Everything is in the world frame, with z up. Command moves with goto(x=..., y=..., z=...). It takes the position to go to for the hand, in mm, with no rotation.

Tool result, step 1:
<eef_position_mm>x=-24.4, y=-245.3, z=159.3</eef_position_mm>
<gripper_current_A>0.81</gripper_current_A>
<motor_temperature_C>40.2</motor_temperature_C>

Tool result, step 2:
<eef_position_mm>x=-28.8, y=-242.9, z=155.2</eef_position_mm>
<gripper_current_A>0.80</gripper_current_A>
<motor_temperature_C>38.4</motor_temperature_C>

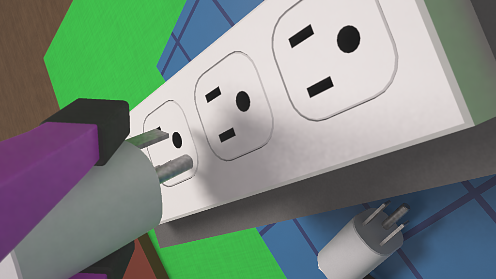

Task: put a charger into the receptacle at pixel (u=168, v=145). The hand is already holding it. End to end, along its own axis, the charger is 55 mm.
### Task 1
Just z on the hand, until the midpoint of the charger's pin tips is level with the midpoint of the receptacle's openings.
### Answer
goto(x=-28.8, y=-242.9, z=147.4)
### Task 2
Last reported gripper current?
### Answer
0.80 A
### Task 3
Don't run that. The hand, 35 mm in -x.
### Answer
goto(x=-63.8, y=-242.9, z=155.2)
